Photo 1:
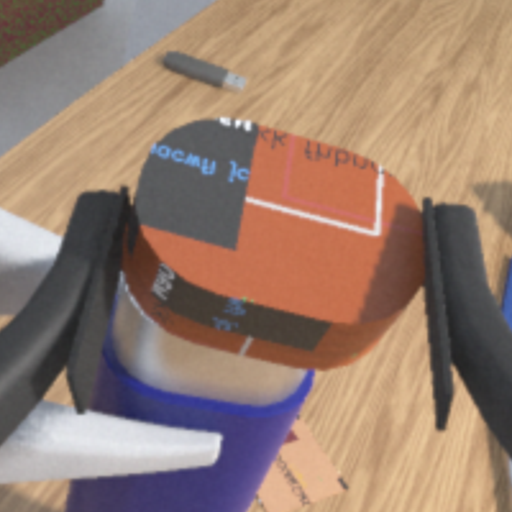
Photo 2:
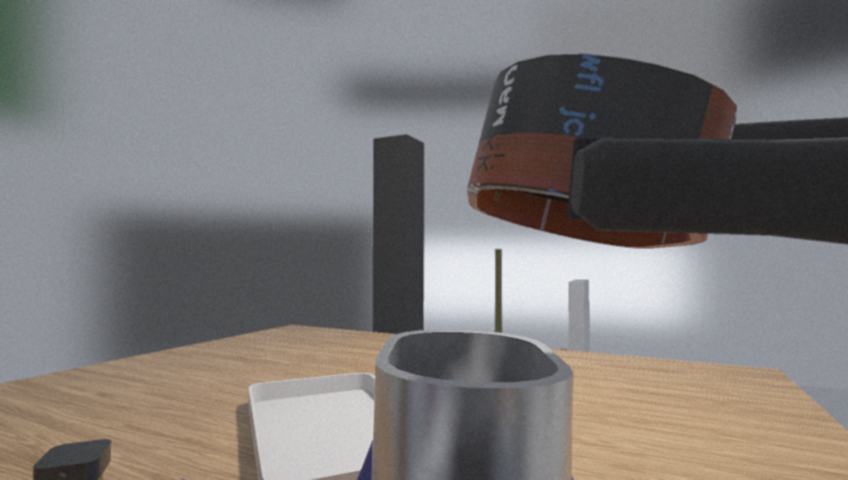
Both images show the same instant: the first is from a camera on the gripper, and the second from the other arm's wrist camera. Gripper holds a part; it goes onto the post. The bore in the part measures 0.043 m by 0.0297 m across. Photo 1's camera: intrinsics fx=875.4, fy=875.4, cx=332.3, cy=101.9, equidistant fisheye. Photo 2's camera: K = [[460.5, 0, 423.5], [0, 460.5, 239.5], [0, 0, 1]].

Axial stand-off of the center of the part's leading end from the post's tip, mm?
21.3 mm
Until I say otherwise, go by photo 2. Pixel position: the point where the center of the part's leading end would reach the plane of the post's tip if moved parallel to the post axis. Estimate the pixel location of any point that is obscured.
(563, 354)
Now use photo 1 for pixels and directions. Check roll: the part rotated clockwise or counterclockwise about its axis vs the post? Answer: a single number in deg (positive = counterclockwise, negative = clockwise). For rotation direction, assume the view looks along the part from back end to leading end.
-4
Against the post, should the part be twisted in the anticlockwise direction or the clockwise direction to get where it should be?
anticlockwise
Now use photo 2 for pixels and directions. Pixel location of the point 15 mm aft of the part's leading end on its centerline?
(588, 133)
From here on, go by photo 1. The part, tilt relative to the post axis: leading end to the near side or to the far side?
far side
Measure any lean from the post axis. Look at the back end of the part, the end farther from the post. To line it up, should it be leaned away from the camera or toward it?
Away
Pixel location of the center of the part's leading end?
(259, 271)
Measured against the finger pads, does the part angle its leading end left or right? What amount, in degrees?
left, 17°
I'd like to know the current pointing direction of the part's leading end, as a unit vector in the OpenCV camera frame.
[-0.32, 0.65, 0.69]
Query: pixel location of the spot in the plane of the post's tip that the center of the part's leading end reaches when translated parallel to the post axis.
(229, 349)
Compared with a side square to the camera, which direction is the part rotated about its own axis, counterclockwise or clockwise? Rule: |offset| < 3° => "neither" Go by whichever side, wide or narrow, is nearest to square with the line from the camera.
counterclockwise
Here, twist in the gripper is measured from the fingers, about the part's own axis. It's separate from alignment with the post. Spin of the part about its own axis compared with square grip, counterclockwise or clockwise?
clockwise
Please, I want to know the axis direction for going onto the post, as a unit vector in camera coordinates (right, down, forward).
[-0.31, 0.80, 0.52]
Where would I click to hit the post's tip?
(229, 289)
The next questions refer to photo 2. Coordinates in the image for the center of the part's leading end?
(566, 222)
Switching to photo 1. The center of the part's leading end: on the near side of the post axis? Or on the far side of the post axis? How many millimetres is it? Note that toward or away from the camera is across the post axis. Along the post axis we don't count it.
near side, 14.7 mm
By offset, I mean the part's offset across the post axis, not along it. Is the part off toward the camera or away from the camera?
toward the camera
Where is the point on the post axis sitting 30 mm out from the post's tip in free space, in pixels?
(271, 174)
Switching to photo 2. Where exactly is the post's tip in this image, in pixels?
(468, 351)
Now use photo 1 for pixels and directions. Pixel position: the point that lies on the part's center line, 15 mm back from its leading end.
(284, 221)
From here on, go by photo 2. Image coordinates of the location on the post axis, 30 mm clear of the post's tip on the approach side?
(473, 166)
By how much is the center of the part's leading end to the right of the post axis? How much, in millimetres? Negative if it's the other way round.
+15.0
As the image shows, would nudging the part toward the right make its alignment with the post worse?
Yes
